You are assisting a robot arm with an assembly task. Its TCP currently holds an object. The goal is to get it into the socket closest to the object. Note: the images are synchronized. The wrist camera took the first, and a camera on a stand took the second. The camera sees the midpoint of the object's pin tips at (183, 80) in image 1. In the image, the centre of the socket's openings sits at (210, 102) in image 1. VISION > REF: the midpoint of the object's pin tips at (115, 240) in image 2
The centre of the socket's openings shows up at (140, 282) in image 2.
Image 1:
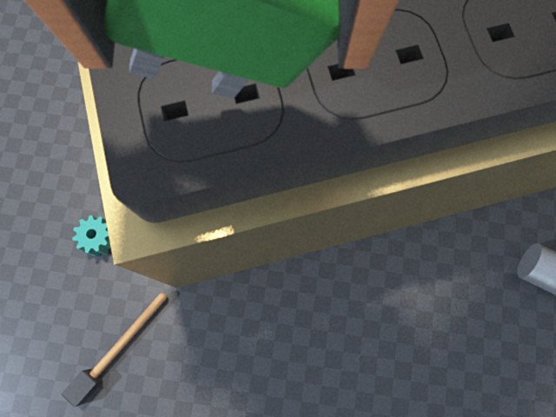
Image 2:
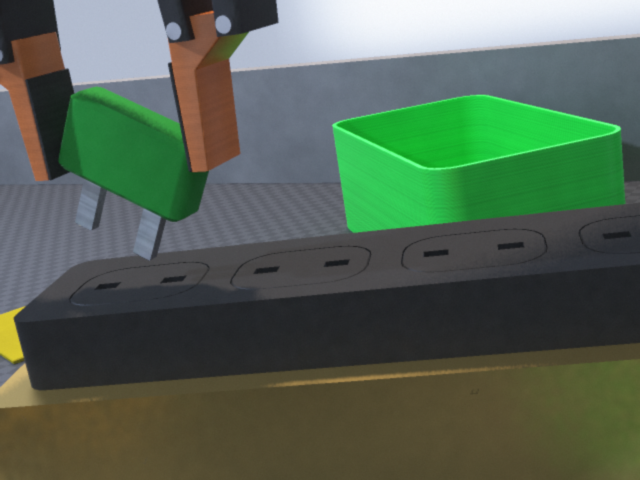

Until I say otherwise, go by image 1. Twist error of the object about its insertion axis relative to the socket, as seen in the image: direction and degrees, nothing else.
clockwise 15°
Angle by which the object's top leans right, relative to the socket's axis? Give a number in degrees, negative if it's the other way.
26
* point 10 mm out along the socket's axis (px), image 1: (205, 85)
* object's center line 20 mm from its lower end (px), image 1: (208, 39)
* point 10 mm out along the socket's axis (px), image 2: (133, 252)
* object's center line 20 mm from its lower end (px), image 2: (128, 184)
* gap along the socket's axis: 14.6 mm
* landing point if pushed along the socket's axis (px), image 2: (125, 284)
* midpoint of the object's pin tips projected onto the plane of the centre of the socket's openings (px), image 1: (193, 106)
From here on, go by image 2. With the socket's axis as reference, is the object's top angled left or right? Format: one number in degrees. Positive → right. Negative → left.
22
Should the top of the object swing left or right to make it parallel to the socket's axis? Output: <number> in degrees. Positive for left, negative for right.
22
